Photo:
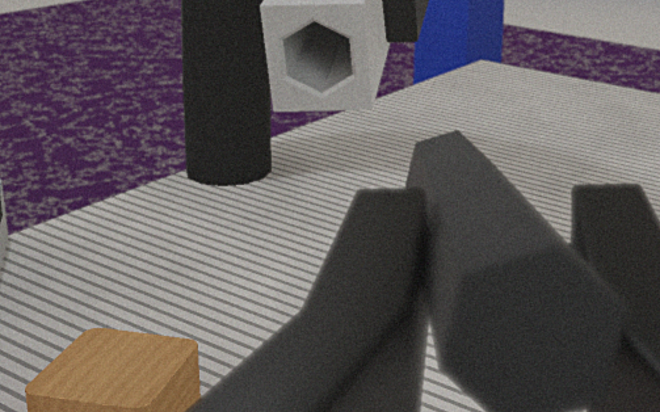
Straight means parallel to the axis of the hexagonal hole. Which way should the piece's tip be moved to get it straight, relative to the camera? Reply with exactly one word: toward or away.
toward
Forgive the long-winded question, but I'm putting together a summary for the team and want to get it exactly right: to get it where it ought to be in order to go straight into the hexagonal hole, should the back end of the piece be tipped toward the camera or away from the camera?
Away
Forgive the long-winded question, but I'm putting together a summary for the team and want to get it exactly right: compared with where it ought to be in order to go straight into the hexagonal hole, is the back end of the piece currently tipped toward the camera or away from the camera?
Toward
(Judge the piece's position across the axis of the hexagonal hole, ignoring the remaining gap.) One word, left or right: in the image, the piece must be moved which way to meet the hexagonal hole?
left
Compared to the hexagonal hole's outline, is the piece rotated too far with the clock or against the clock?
with
